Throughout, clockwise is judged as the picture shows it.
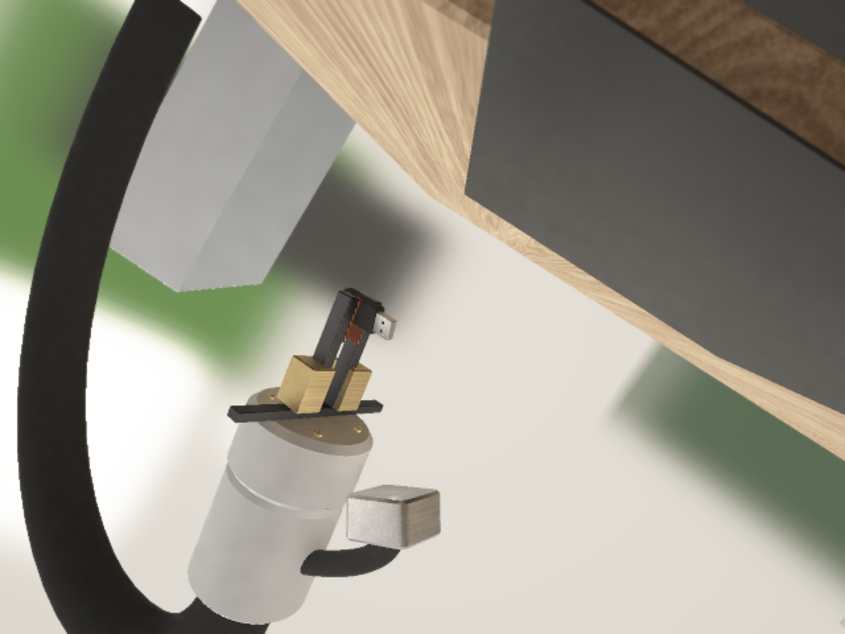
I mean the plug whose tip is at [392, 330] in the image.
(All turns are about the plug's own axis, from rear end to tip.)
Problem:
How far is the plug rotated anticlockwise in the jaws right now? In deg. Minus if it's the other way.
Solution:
17
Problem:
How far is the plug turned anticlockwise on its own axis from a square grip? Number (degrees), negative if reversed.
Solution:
17
